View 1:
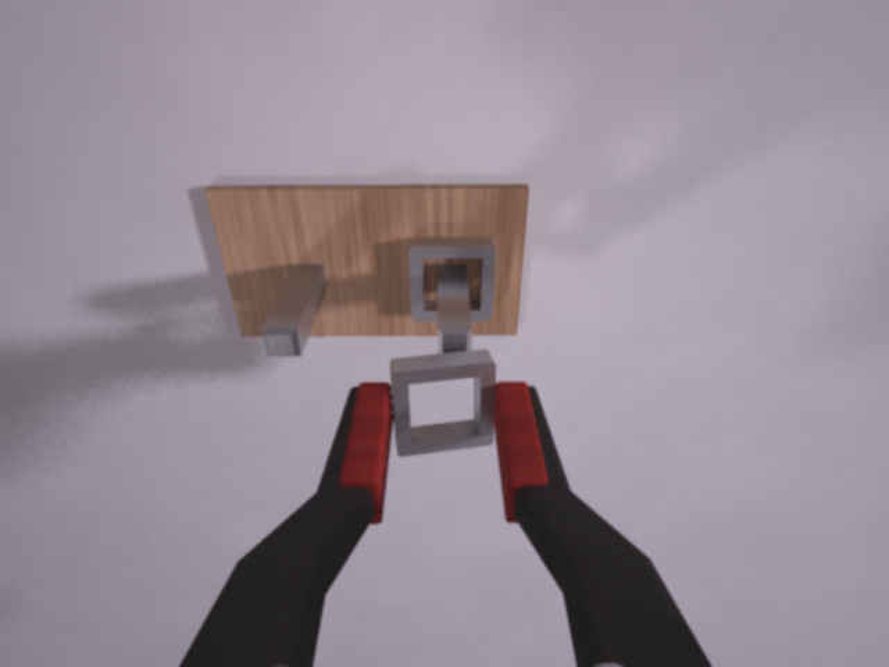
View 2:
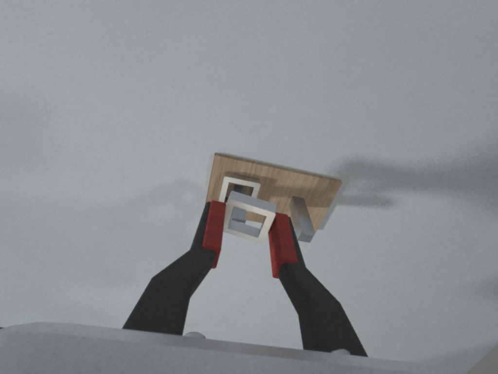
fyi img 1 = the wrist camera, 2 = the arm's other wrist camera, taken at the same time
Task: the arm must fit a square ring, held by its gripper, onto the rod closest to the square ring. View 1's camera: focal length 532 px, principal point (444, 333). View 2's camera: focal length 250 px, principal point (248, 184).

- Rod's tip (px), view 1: (454, 344)
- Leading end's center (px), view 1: (440, 395)
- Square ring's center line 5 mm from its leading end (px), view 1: (444, 407)
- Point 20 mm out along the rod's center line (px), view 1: (456, 401)
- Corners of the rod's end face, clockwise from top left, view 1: (442, 334), (467, 334), (466, 354), (442, 354)
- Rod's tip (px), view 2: (237, 226)
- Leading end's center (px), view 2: (248, 213)
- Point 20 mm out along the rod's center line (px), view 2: (236, 255)
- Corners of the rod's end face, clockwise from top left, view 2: (233, 221), (243, 223), (241, 230), (231, 228)
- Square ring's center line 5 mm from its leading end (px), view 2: (246, 220)
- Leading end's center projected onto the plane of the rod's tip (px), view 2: (248, 209)
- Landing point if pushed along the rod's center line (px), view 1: (440, 386)
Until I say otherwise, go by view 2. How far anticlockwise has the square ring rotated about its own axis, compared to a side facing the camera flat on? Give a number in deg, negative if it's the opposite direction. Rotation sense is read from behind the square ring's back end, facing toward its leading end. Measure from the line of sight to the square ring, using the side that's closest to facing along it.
-2
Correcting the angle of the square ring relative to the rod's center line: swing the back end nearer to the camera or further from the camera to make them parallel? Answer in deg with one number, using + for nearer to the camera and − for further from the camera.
4
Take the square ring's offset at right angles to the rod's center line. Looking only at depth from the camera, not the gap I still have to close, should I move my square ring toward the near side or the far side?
Toward the far side.
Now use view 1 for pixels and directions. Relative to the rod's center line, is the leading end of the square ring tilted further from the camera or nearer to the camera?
Further
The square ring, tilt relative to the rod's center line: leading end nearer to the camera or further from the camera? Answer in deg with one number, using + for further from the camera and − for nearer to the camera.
6
